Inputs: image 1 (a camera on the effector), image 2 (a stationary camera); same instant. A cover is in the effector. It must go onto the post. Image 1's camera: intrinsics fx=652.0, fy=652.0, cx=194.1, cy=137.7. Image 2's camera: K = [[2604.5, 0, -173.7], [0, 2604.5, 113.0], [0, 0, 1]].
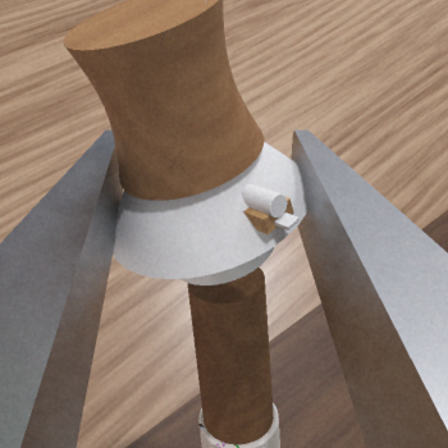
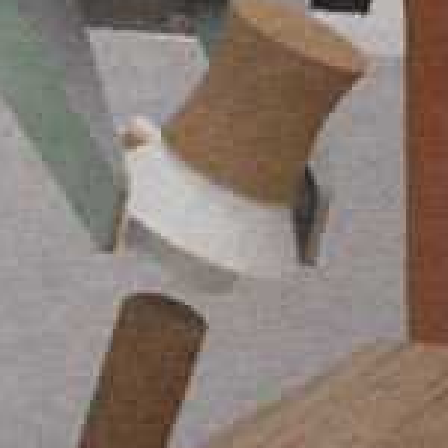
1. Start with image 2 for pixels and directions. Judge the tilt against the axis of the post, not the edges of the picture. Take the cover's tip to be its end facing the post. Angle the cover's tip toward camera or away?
away

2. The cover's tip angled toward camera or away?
toward

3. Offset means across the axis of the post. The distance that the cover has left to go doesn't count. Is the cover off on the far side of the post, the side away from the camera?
Yes

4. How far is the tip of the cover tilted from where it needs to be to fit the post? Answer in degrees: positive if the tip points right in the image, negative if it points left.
-9°

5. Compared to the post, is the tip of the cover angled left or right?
Left.

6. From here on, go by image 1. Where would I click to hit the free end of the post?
(225, 279)

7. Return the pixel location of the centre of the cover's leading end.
(222, 247)

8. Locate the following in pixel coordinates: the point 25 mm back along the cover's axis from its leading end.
(188, 149)

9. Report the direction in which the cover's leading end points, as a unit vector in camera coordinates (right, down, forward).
[0.29, 0.85, 0.43]

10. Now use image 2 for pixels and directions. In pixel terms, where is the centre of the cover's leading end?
(176, 262)

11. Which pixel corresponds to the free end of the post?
(164, 316)

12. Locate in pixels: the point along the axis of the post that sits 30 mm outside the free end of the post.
(206, 188)

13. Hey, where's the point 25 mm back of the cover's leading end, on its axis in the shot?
(233, 156)

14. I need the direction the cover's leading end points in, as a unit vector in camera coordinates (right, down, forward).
[-0.40, 0.85, 0.34]

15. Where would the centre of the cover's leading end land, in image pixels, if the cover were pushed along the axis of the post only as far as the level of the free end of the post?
(161, 306)

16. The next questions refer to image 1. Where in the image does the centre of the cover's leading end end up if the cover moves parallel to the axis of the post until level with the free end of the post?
(226, 289)

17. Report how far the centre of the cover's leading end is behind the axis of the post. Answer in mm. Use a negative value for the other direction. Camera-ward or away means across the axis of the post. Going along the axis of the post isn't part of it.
-4

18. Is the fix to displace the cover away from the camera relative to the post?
Yes
